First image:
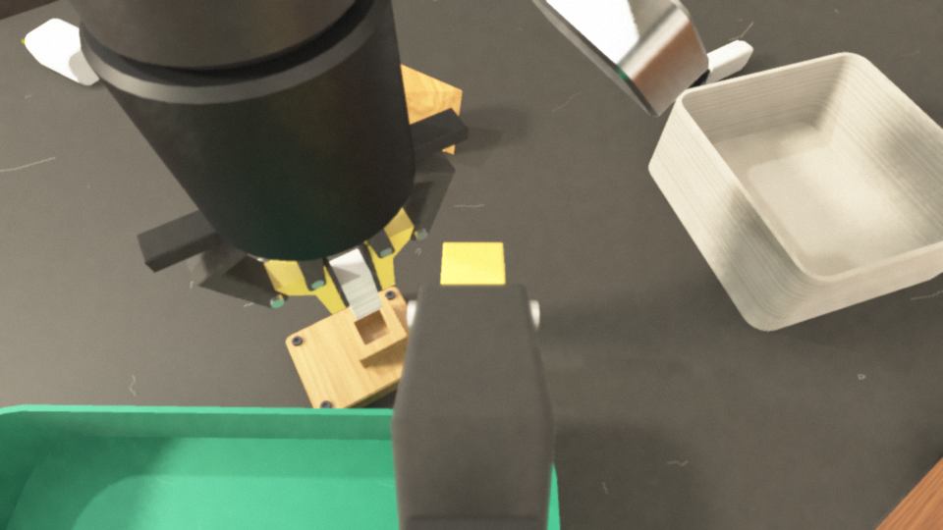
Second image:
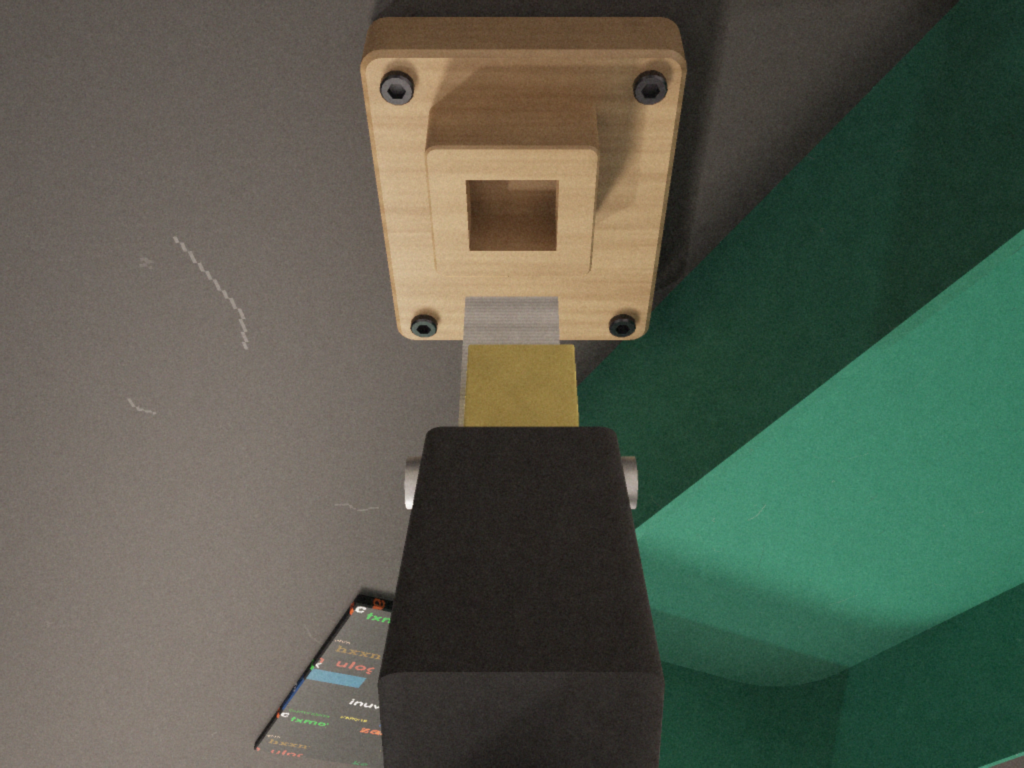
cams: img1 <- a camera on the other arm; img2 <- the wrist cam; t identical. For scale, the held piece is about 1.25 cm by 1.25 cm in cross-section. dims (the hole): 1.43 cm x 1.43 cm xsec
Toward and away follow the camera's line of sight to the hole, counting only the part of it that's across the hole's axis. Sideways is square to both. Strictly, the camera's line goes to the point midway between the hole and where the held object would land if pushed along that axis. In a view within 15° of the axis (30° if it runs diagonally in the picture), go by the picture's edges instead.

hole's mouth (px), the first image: [372, 327]
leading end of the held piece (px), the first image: [364, 302]
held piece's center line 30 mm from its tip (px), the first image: [349, 268]
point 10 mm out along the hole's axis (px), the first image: [368, 318]
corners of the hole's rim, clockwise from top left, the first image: [353, 322], [379, 309], [392, 331], [365, 345]
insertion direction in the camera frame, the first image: [0.01, 0.50, 0.87]
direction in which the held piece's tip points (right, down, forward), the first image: [0.01, 0.50, 0.87]
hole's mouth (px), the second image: [512, 216]
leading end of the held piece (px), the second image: [512, 328]
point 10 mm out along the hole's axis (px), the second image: [512, 259]
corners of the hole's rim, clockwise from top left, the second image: [465, 180], [559, 180], [556, 251], [469, 251]
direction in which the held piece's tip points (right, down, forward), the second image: [0.00, -0.76, 0.65]
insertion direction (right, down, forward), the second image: [0.00, -0.76, 0.65]
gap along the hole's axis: 25.2 mm
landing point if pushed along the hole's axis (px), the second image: [512, 212]
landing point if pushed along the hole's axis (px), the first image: [374, 326]
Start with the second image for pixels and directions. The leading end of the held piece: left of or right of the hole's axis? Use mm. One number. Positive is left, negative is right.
0.0
